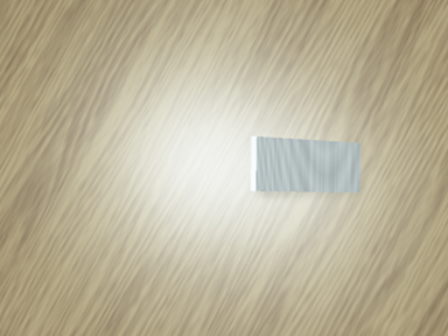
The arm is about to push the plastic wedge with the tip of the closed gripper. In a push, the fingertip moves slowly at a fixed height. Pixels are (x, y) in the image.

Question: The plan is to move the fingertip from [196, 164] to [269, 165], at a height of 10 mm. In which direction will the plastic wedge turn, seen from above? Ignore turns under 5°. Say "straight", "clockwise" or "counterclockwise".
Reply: straight
